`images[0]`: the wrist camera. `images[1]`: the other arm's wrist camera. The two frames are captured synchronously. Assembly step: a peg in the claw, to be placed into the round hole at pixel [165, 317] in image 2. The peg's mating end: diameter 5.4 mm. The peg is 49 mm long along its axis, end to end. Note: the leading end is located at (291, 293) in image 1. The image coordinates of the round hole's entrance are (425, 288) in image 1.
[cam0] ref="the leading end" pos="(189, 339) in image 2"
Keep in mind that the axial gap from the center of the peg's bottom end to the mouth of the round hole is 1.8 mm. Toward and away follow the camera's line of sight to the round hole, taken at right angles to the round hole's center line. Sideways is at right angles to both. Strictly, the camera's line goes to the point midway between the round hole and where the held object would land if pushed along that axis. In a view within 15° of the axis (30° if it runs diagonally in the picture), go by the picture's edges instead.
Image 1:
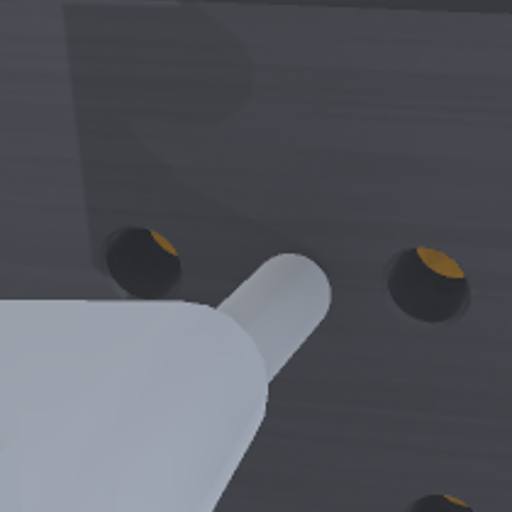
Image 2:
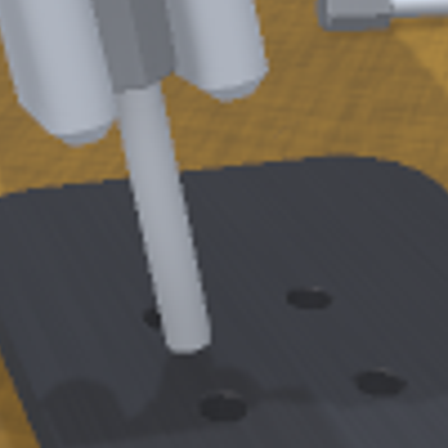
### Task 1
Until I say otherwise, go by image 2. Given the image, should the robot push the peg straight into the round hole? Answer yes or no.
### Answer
No. Tilt the peg's rear end 12° to the right, pivoting on its leading end. Shift the peg 0.29 cm to the left and 0.82 cm away from the viewer. Then push it straight in.
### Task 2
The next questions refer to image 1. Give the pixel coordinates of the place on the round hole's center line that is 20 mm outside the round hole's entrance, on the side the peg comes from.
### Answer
(305, 496)
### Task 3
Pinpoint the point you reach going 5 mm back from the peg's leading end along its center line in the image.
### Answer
(263, 322)
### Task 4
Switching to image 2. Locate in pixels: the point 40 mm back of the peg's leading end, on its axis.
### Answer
(122, 21)
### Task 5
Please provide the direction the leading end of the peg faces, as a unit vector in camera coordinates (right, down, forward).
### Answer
[0.21, 0.90, 0.39]
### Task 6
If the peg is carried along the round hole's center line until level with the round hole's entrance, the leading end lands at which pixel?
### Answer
(188, 352)
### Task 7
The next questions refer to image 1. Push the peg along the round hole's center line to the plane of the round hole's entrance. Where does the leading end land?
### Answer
(302, 278)
